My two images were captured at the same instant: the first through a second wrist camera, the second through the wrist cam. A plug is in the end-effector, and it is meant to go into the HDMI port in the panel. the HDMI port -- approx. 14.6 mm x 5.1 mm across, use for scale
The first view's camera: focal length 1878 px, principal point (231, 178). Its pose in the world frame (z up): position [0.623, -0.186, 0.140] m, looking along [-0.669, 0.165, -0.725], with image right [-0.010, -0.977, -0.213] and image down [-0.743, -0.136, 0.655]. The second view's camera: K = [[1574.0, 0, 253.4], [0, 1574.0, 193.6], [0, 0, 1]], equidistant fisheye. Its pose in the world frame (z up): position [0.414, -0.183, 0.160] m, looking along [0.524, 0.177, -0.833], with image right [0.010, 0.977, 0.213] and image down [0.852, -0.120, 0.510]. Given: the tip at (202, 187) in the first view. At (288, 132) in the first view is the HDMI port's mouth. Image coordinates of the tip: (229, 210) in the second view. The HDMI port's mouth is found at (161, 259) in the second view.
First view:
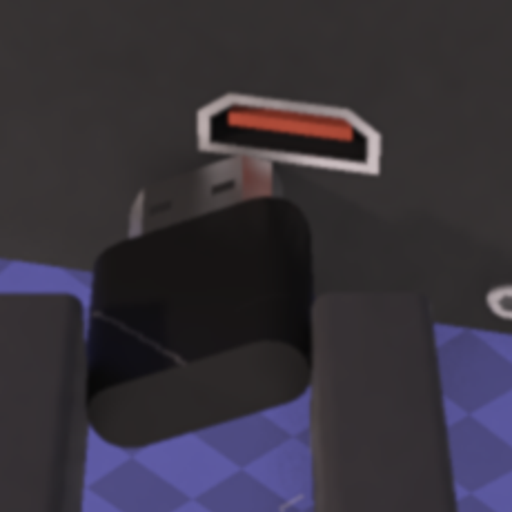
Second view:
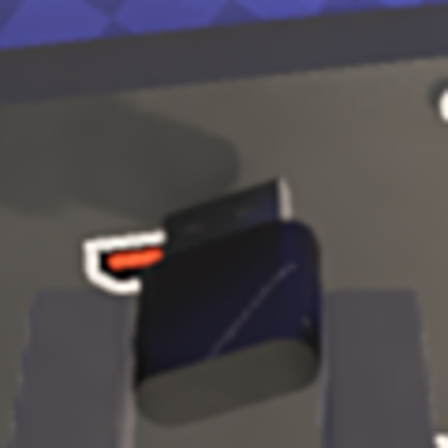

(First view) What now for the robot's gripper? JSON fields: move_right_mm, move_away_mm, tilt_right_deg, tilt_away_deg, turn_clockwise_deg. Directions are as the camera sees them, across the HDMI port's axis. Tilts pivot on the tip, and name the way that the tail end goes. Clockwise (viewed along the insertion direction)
{"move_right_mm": 5.9, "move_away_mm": -8.2, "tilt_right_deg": -11, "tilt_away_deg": 8, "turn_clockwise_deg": 23}
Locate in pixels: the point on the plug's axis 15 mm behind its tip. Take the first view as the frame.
(200, 292)
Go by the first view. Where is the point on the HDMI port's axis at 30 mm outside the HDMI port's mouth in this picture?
(214, 376)
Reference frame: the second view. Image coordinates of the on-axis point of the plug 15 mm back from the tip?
(227, 298)
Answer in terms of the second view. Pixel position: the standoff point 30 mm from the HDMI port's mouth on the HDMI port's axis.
(212, 427)
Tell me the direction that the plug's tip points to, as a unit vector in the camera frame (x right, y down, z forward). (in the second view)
[0.00, -0.60, 0.80]
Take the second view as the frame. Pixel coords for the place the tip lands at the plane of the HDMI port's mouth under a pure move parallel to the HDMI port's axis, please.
(226, 202)
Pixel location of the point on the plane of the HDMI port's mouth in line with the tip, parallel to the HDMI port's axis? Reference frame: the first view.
(206, 175)
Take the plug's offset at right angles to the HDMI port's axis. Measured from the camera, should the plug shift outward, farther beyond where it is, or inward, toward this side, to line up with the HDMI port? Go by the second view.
Outward
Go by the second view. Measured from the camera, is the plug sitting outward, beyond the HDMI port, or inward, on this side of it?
Inward
